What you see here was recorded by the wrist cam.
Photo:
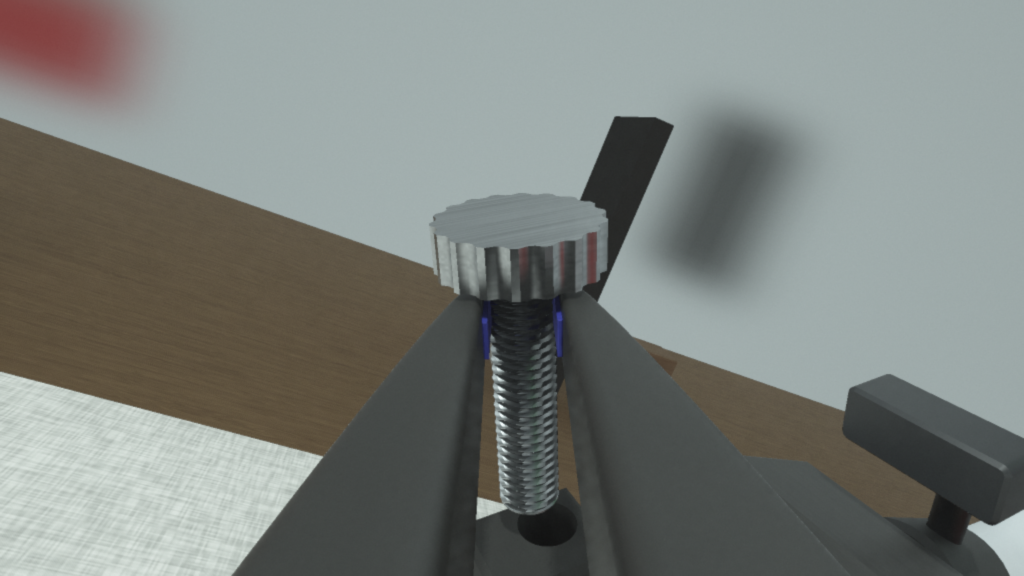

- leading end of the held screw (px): (529, 494)
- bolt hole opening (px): (547, 523)
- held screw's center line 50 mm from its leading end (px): (522, 327)
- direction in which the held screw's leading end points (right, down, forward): [0.04, 0.91, 0.41]
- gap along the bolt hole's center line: 9.8 mm
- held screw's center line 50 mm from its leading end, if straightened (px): (523, 327)
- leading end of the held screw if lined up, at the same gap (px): (546, 494)
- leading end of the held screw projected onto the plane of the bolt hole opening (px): (530, 523)
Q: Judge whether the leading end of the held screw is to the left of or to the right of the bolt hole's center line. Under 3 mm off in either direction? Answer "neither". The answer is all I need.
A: left
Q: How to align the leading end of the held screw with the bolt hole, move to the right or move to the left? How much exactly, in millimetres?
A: right, 4.5 mm
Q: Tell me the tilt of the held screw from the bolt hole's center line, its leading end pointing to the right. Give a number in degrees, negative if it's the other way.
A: 0
